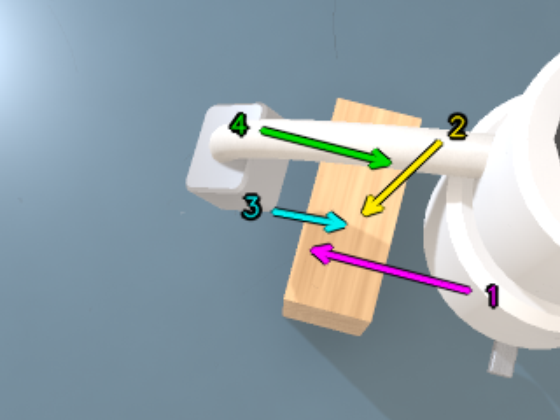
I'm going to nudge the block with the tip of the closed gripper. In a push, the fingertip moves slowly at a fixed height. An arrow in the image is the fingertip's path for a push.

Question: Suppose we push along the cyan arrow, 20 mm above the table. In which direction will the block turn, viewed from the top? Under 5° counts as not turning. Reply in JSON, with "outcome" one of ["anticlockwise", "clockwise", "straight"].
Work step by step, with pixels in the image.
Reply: The push goes from (274, 211) to (342, 224).
In the image, it goes mostly right.
The center of mass is at (349, 221). Projected to the push's height, it's at (347, 225).
The push's line passes through the center of mass.
Pushing right, through the center of mass, slides it with almost no turn.
Answer: {"outcome": "straight"}
